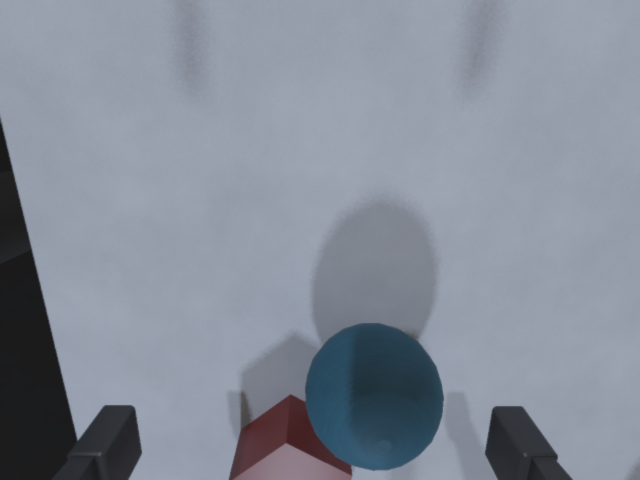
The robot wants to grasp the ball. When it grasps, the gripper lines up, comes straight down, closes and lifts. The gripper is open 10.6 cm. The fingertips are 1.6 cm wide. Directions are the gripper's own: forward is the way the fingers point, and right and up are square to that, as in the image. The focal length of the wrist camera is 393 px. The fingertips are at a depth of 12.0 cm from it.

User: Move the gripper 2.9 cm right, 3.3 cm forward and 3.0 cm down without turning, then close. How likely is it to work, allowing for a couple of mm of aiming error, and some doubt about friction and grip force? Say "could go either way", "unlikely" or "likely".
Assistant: unlikely

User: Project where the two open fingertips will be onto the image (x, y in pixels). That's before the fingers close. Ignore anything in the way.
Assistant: (254, 429) and (513, 430)

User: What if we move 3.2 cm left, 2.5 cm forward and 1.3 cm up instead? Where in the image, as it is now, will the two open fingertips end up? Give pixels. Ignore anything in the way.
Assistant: (73, 346) and (374, 348)

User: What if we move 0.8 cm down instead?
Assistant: (142, 449) and (484, 450)
